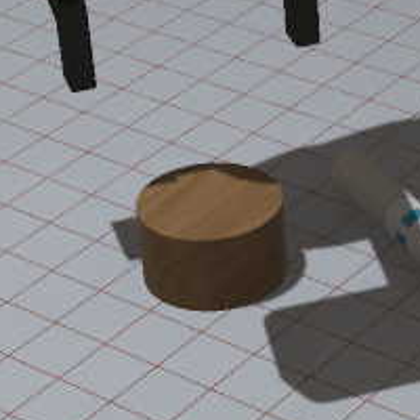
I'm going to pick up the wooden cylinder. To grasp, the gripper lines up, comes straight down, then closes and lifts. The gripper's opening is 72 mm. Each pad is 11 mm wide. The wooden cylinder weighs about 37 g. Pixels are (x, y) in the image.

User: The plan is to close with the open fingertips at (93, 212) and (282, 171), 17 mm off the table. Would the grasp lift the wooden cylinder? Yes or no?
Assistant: No
